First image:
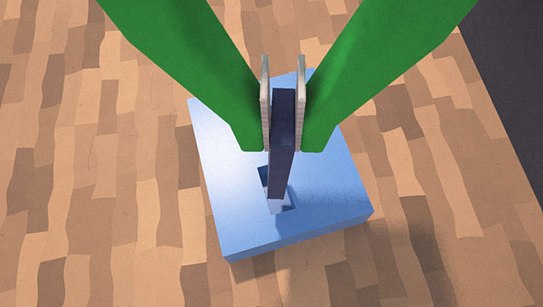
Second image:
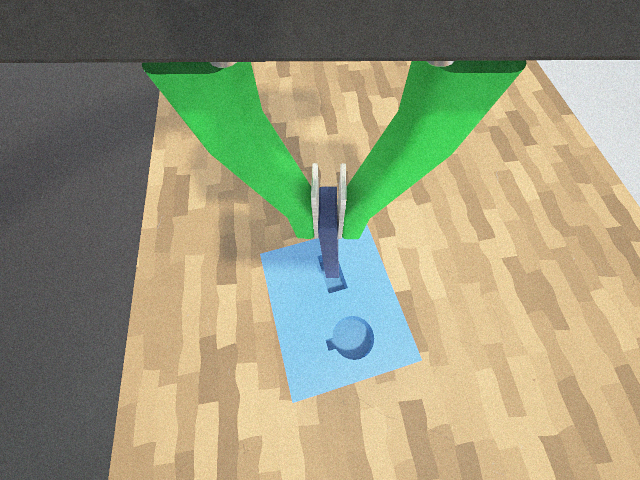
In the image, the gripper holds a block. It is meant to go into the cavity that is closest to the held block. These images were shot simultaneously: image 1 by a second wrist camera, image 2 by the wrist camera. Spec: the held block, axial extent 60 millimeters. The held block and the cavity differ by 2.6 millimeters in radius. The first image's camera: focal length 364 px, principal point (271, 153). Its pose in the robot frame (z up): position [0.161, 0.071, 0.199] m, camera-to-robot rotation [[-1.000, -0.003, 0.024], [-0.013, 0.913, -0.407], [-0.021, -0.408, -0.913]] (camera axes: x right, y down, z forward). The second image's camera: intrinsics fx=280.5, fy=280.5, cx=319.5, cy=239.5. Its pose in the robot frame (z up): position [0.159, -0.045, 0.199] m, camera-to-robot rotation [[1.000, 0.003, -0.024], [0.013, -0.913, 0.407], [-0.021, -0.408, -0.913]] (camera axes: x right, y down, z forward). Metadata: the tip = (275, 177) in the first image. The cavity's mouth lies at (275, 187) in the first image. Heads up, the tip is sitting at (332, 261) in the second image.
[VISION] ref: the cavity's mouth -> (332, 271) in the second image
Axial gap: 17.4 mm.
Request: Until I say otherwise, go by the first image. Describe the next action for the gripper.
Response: Tilt the block's tail end 3 deg to the left, pivoting on its tip. Turn it 18 deg anticlockwise, as seen from its tail end. Then guide it straight in.
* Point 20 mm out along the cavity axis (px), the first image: (275, 173)
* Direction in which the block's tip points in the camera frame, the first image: [-0.03, 0.38, 0.93]
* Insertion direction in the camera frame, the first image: [0.02, 0.41, 0.91]
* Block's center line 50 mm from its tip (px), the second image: (328, 219)
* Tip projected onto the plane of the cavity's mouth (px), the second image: (331, 270)
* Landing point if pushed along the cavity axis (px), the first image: (276, 189)
